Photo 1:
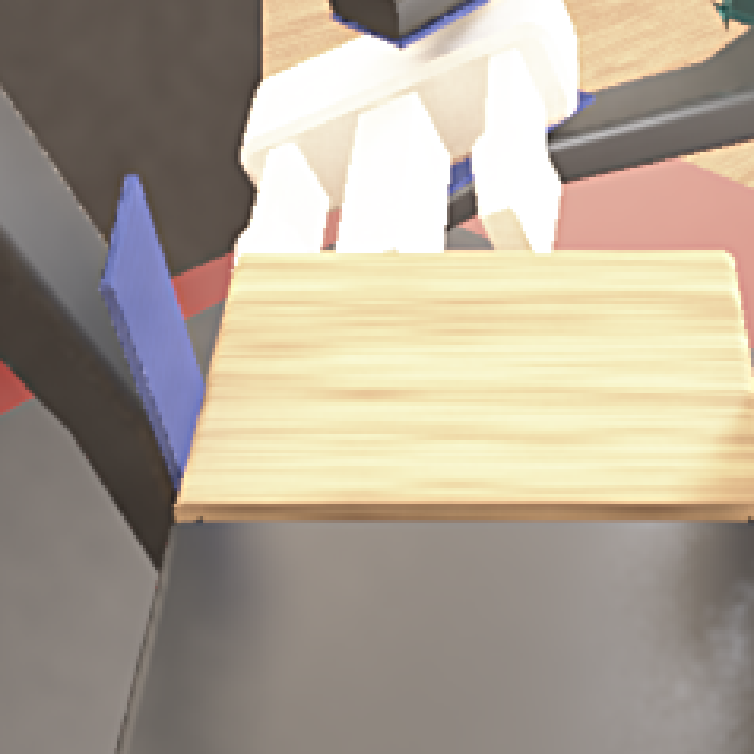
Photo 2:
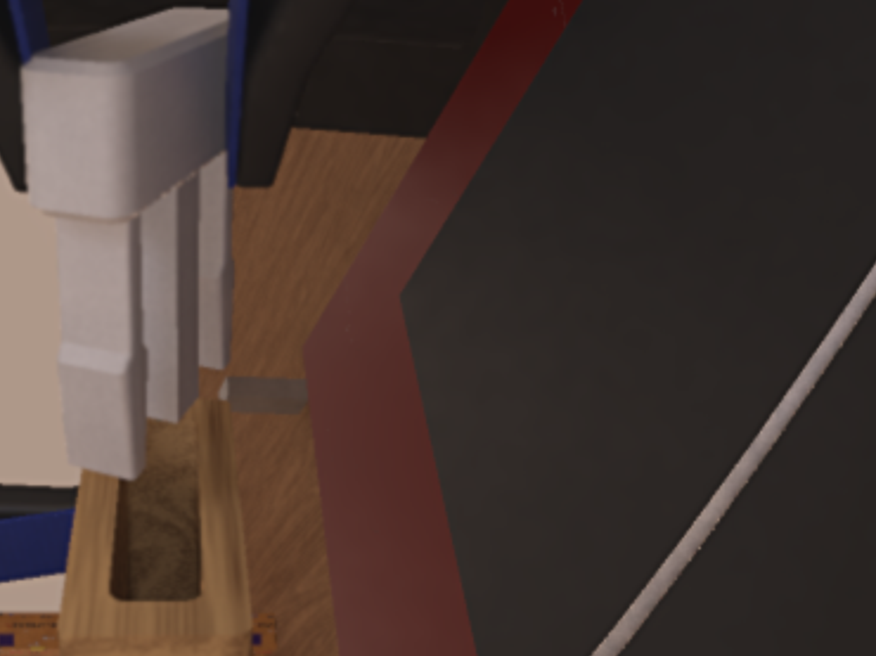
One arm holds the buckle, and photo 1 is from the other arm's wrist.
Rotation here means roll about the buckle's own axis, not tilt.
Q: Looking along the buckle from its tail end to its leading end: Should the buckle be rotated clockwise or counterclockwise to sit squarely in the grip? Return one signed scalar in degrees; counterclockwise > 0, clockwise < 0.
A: 23
